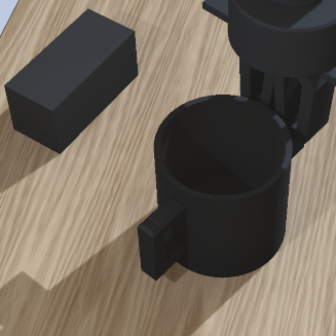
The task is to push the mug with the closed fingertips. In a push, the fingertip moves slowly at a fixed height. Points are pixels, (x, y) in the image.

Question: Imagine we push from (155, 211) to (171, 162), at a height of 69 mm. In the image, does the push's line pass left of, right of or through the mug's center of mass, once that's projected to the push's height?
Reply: Left of it

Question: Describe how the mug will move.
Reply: It slides, and turns clockwise by about 20° (seen from above).
